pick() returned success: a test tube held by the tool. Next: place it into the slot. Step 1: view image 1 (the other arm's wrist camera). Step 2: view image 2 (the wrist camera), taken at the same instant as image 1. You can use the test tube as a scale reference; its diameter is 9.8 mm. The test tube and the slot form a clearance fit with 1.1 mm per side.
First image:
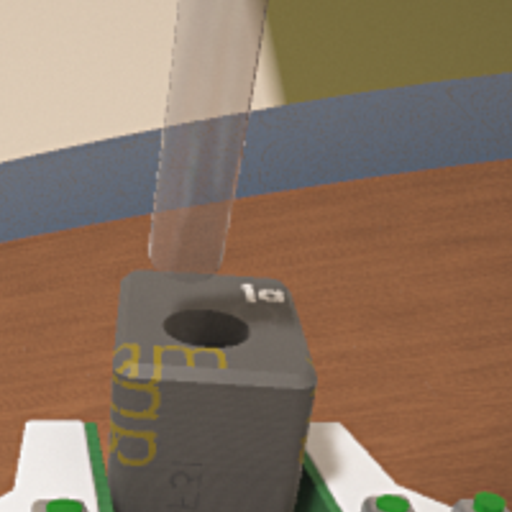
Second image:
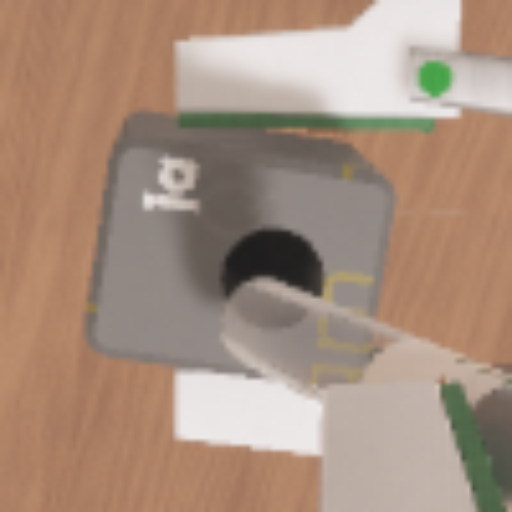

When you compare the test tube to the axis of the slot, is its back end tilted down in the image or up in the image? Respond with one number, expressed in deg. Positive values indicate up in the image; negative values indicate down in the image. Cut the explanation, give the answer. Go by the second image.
1

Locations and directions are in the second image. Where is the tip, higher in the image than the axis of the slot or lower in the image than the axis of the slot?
lower

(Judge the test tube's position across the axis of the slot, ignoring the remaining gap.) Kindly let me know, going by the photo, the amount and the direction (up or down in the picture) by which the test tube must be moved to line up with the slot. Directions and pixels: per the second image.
Up, 3.4 mm

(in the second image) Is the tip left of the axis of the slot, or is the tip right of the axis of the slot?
left

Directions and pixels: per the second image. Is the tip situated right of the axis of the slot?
no

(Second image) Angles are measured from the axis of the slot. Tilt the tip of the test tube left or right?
Right

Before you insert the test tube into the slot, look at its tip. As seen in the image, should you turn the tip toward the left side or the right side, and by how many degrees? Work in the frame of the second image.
The right side, 16 degrees
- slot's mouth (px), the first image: [206, 327]
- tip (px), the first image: [184, 261]
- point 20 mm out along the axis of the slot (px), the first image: [218, 185]
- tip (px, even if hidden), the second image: [259, 321]
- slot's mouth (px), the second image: [272, 278]
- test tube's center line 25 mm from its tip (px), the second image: [340, 360]
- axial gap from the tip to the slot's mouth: 8.8 mm
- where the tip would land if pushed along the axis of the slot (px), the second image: [255, 307]
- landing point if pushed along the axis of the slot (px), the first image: [179, 321]
